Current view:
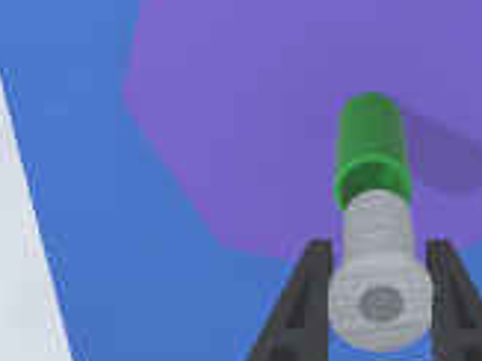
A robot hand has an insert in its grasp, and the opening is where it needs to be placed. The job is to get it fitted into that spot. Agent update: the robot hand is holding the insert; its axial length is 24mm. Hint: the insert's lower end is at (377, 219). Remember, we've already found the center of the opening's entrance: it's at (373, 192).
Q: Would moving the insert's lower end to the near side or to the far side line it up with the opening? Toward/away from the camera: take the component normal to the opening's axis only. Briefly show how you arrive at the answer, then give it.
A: Leading end at (377, 219), opening at (373, 192)
Gap along the axis ≈ 17.7 mm
Pushed straight in, it lands at (375, 174)
Its miss has a component of 17.8 px to the near side
Scale that way ≈ 4.16 px/mm
Offset = 17.8 / 4.16 = 4.3 mm
Answer: far side
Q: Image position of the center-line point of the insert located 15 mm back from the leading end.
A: (379, 269)
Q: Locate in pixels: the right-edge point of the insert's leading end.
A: (411, 218)
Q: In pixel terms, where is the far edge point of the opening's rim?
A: (374, 222)
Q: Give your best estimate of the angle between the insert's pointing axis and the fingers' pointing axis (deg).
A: 6
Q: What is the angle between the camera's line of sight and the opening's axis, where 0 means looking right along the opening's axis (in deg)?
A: 30
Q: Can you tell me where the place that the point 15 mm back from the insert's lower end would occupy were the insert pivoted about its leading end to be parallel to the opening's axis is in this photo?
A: (379, 269)
